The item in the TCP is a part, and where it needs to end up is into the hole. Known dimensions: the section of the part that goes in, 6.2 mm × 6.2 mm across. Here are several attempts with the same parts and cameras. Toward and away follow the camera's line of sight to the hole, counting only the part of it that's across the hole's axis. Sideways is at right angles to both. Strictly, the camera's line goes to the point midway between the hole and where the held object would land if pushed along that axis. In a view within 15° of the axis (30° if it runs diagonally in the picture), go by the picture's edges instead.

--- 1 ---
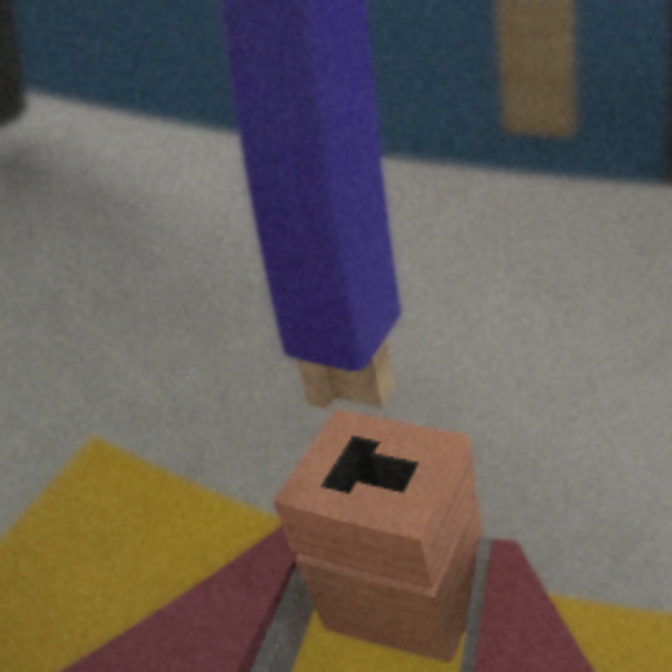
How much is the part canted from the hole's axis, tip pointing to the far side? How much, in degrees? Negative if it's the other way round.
0
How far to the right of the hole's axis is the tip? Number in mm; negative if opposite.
0.0
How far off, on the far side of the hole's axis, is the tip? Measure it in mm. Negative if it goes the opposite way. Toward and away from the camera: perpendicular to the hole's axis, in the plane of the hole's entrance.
0.0
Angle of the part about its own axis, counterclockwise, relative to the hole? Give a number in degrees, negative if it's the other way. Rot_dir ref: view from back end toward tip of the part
0
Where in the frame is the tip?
[355, 391]
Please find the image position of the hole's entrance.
[373, 469]
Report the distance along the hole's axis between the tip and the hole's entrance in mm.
10.0 mm

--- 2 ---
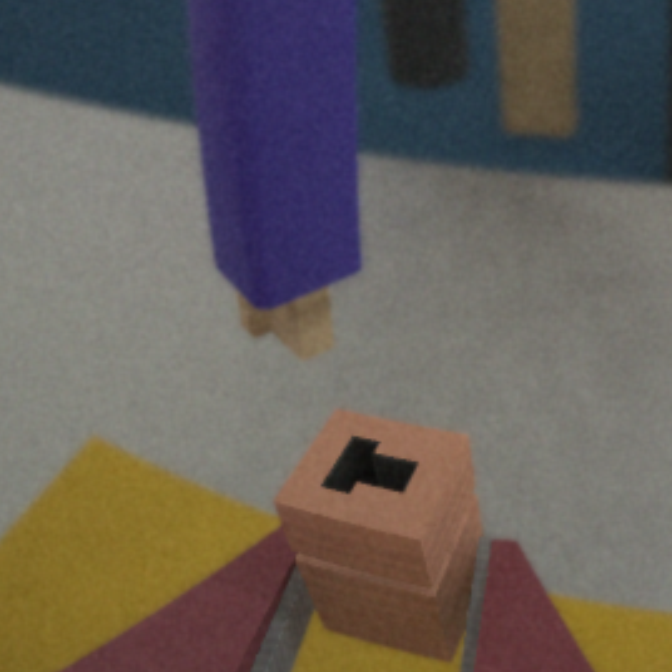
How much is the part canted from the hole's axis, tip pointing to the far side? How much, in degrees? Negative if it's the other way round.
+4
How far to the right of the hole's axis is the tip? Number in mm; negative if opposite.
-3.8
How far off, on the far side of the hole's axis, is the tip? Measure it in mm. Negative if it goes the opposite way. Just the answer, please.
-2.8
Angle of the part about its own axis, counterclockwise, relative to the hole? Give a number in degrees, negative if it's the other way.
-29
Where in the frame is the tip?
[296, 335]
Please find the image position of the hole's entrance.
[373, 469]
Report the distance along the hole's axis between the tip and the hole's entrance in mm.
19.1 mm

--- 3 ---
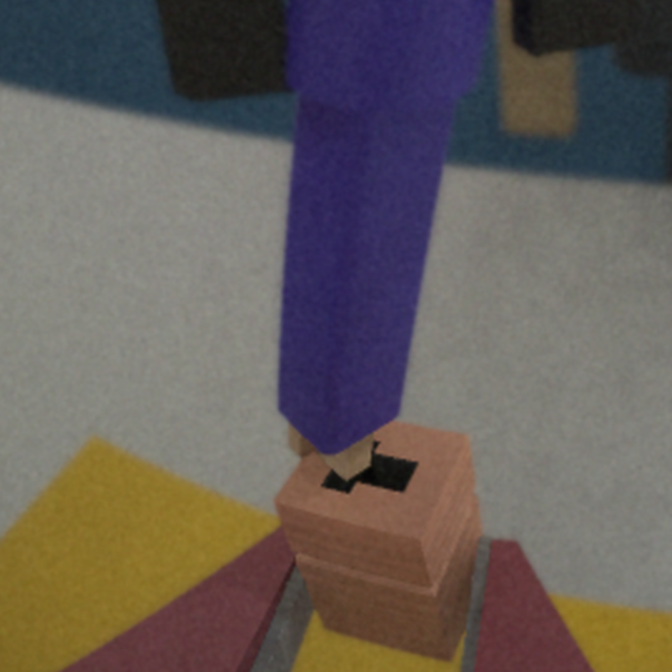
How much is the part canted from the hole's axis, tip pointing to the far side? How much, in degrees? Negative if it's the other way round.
+9
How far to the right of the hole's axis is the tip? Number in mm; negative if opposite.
-3.2
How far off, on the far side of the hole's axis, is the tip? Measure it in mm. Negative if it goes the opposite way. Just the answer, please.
+1.9
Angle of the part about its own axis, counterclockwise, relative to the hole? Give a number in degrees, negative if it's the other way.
-23
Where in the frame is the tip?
[334, 454]
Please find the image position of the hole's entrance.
[373, 469]
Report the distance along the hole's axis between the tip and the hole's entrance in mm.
1.0 mm

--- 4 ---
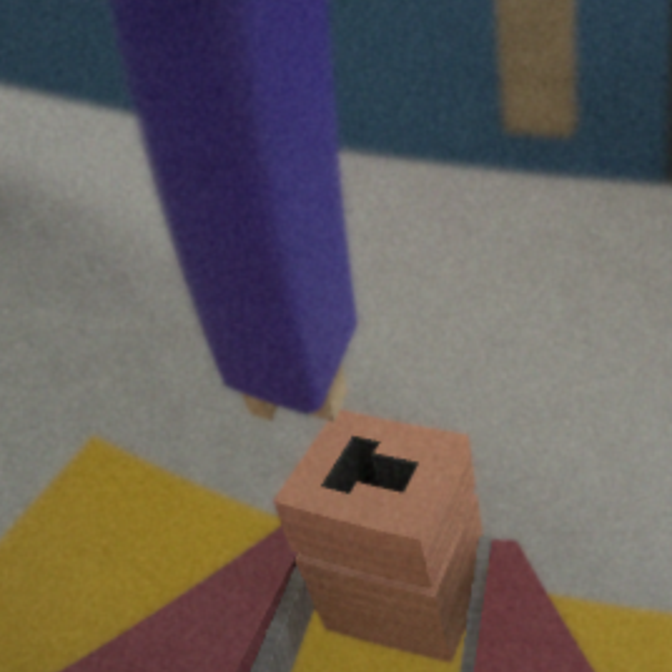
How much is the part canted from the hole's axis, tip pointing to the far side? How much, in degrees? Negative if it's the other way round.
+19
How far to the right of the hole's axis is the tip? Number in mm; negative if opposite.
-4.3
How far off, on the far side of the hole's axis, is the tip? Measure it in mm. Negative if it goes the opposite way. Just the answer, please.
-6.4
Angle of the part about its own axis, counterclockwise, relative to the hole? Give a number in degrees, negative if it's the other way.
+3
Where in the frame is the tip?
[302, 396]
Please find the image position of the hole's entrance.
[373, 469]
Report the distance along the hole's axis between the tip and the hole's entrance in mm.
15.8 mm

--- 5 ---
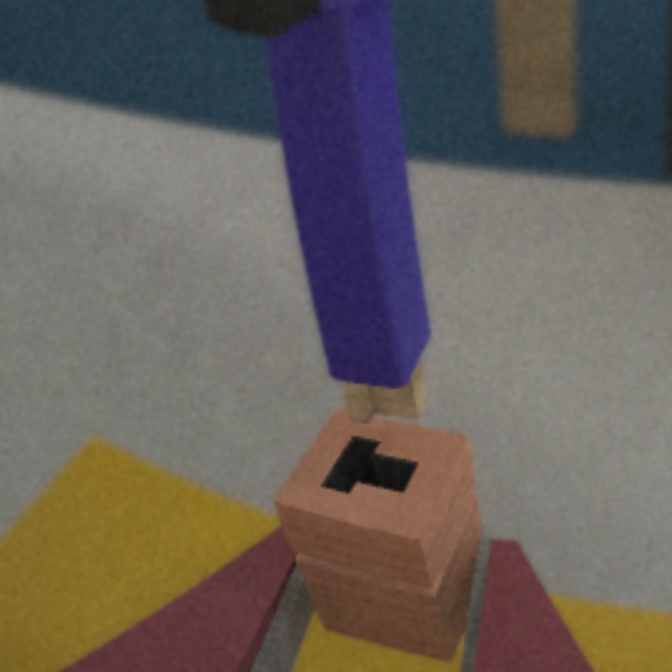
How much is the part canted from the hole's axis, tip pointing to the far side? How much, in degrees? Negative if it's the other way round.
-1
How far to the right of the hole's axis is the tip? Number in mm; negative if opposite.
+3.0
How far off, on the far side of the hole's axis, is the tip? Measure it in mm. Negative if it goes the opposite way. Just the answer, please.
+4.9
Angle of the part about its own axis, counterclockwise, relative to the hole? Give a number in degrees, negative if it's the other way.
+3
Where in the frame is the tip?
[392, 407]
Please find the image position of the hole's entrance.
[373, 469]
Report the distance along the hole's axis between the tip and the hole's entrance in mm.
3.2 mm

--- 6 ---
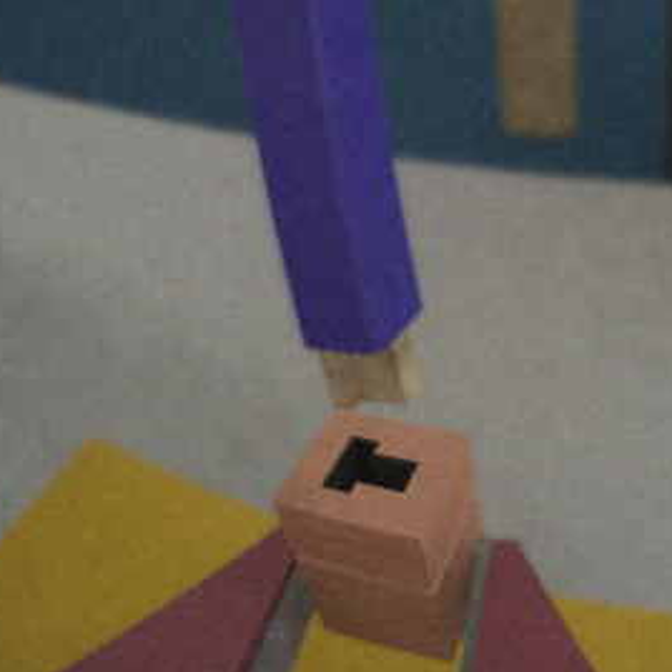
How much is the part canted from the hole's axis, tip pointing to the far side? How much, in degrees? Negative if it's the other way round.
-12
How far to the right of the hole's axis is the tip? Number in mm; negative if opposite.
+2.2
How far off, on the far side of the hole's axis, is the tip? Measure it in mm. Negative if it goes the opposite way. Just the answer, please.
-1.2
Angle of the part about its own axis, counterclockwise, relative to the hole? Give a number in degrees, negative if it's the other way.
-2
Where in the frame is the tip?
[382, 394]
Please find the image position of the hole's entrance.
[373, 469]
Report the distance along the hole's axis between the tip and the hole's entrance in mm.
10.3 mm

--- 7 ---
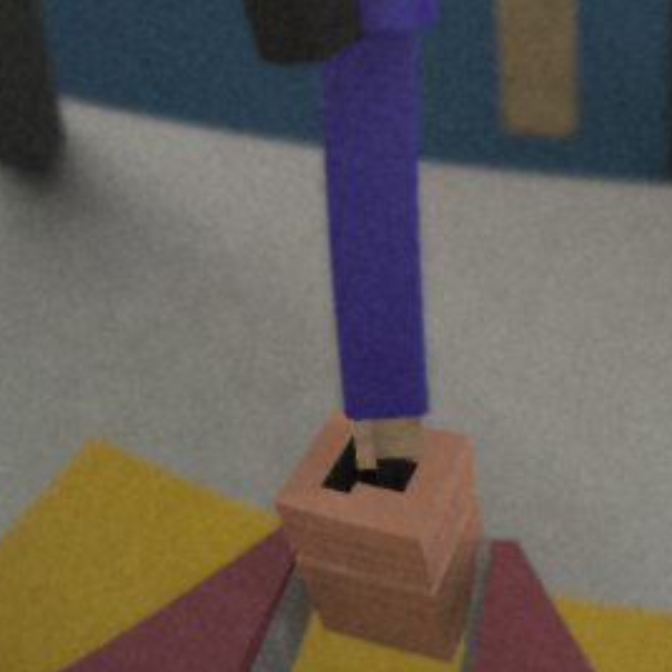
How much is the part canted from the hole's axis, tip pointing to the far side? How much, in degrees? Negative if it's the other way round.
-9
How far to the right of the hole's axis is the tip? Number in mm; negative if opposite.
+1.8
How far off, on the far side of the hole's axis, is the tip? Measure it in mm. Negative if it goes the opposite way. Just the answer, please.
+1.7
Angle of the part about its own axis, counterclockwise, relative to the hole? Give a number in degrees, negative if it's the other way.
+29
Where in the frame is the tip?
[388, 449]
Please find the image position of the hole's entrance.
[373, 469]
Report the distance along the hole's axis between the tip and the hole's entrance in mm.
0.6 mm

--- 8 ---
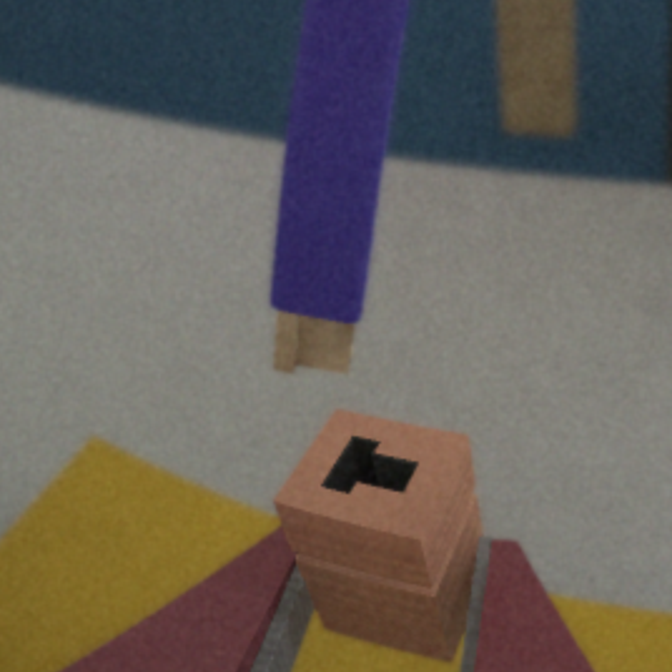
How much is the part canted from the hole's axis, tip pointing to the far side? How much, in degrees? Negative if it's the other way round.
-6
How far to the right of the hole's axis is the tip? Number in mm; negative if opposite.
-2.9
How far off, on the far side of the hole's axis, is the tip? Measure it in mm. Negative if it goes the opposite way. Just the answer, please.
+2.0
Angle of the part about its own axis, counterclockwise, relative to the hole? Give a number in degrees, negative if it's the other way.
+20
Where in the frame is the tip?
[314, 360]
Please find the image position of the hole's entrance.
[373, 469]
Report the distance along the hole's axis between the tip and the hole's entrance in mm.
12.6 mm
